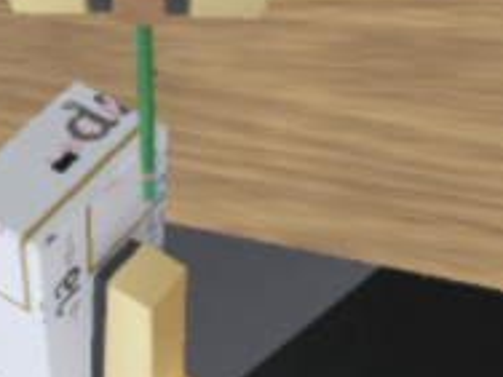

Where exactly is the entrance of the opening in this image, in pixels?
(65, 161)
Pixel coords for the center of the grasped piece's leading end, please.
(149, 192)
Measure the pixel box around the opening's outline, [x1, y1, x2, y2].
[50, 150, 80, 173]
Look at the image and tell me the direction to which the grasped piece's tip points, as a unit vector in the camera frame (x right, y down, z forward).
[-0.01, 0.53, 0.85]
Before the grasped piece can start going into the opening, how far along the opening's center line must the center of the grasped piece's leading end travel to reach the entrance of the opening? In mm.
9 mm
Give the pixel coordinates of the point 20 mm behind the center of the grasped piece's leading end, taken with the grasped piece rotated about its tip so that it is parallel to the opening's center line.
(152, 70)
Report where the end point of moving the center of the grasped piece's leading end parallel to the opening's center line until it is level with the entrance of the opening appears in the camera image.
(147, 240)
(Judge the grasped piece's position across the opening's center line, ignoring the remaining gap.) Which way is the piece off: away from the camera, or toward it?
toward
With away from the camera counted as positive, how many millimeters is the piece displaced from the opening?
-14 mm
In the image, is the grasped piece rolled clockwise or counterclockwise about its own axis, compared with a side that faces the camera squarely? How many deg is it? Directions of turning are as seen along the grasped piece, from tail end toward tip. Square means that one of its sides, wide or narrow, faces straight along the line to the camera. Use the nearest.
Unclear from this view: probably between 29 degrees clockwise and 5 degrees counterclockwise. A closer look or another angle would help.
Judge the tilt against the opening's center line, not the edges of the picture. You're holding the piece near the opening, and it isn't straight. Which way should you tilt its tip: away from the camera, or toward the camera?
toward
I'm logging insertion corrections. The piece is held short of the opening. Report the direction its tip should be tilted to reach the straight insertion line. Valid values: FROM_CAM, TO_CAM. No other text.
TO_CAM
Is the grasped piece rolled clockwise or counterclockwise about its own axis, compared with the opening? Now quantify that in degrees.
Hard to tell from this view: probably between 30 degrees counterclockwise and 63 degrees counterclockwise. I'd look again from closer, or from another side.
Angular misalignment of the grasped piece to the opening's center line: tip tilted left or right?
right
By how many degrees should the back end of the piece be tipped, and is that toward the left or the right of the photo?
2°, toward the right.
